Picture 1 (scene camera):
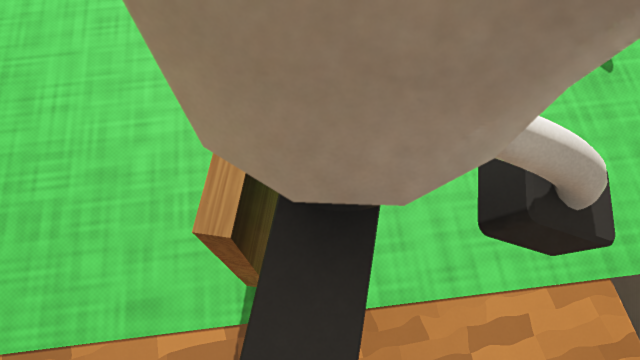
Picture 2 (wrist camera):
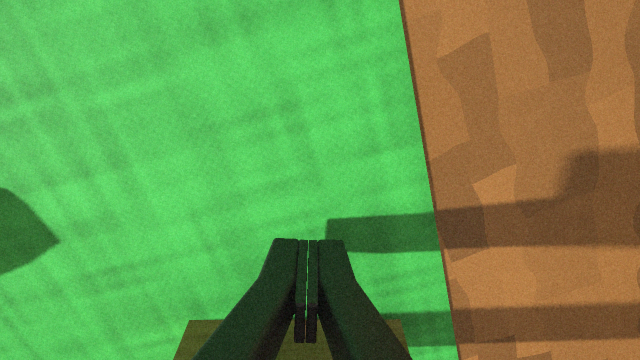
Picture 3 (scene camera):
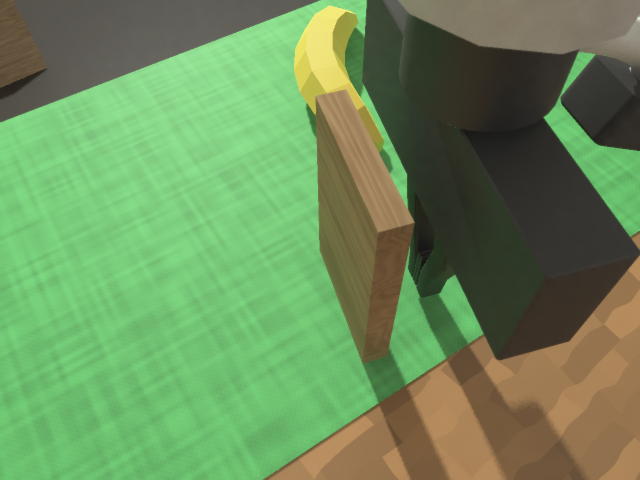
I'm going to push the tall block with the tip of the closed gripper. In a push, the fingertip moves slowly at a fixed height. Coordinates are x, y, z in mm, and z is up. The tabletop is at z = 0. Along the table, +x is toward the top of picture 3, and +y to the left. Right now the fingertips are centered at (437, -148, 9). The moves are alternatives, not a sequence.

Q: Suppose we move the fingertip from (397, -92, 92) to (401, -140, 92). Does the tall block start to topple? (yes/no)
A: yes

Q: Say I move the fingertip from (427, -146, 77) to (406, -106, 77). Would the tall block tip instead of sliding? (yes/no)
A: yes

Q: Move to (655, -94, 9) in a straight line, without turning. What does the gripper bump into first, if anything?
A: The banana
